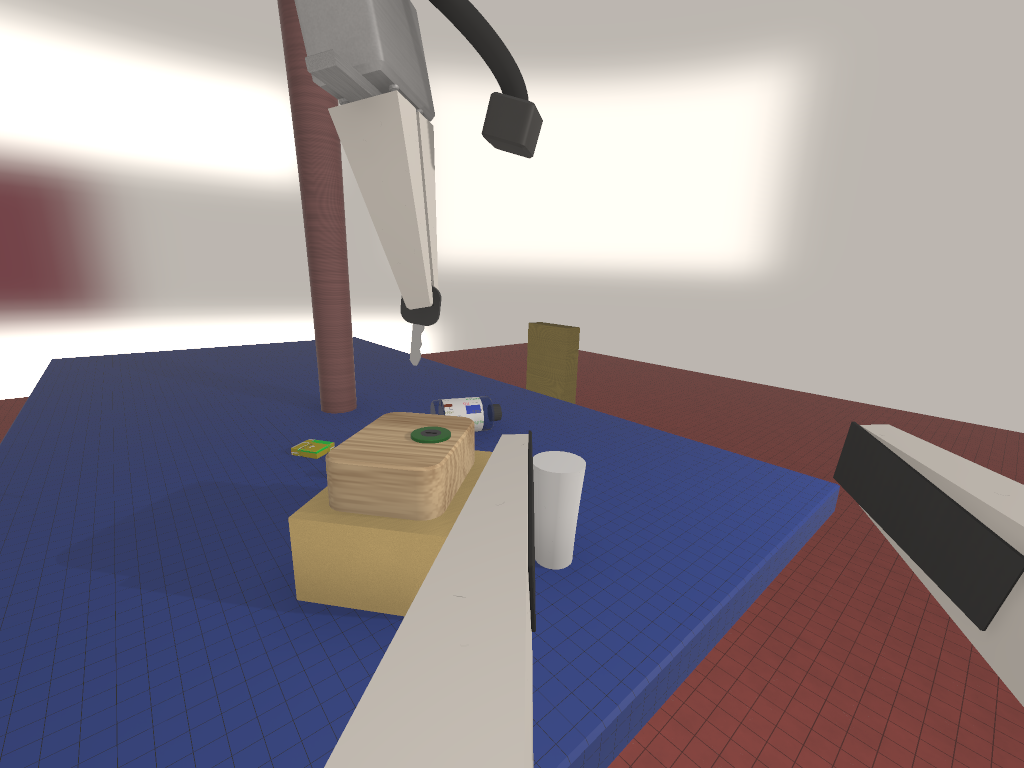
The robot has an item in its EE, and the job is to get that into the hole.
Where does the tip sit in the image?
(415, 365)
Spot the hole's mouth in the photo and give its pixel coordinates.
(430, 432)
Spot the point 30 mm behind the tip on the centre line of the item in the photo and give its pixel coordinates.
(419, 316)
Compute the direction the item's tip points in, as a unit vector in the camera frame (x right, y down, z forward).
[-0.15, 0.95, 0.27]
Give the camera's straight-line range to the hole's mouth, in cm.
28.8 cm
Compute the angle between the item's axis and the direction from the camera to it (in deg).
75 degrees
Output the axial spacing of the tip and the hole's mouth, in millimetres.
43 mm
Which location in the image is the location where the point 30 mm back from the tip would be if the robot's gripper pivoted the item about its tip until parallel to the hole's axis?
(413, 316)
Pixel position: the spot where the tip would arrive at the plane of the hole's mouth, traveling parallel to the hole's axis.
(416, 431)
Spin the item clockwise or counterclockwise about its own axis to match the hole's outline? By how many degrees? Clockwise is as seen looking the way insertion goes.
Hard to tell from this view: somewhere between 21 degrees clockwise and 19 degrees counterclockwise. I'd look again from closer, or from another side.
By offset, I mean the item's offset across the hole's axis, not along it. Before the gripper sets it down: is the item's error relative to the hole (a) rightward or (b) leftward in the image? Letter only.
b
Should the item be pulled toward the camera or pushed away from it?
pulled
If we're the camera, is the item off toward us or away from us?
away from us
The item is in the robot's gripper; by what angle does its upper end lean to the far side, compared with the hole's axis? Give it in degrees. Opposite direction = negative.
-3
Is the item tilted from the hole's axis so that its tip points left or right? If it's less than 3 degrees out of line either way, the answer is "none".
Left
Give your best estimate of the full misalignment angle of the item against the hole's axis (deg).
7 degrees
